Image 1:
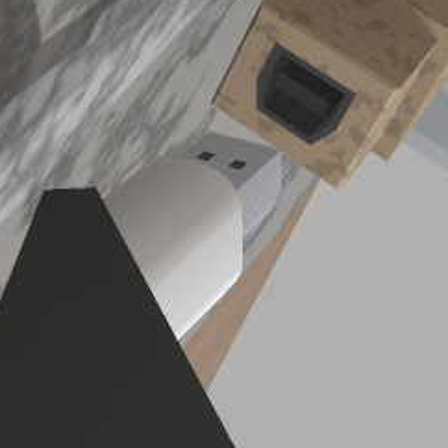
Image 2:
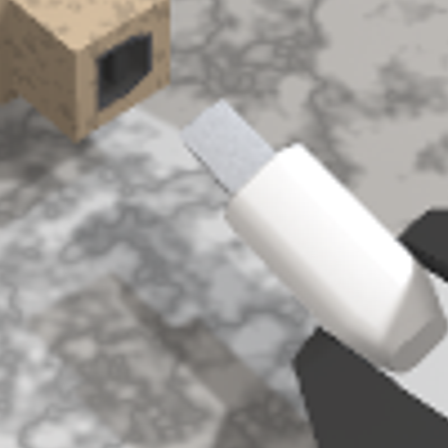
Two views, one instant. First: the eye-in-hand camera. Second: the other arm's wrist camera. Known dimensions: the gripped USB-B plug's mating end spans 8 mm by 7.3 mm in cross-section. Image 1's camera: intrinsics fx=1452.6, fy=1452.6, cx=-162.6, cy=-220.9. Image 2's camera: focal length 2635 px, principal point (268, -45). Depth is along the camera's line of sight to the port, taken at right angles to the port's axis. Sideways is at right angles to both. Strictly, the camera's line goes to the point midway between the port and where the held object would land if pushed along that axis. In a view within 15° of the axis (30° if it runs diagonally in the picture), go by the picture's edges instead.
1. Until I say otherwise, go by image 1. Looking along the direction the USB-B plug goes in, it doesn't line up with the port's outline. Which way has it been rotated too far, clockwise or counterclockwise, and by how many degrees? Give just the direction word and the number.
counterclockwise 26

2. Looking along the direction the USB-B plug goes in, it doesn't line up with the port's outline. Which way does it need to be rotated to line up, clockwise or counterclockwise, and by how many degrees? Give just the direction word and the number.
clockwise 26

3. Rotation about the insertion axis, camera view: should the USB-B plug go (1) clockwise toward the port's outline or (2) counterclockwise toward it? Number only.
1

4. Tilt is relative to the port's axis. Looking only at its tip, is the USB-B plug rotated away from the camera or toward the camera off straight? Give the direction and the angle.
Away from the camera, 4°

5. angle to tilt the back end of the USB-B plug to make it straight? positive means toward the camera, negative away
-4°

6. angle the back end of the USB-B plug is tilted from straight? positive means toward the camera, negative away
+4°

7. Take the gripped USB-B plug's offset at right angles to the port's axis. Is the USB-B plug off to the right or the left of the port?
It's off to the right.

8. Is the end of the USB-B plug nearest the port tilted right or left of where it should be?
right

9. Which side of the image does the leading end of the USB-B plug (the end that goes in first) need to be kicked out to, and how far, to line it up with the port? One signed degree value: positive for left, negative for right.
4°
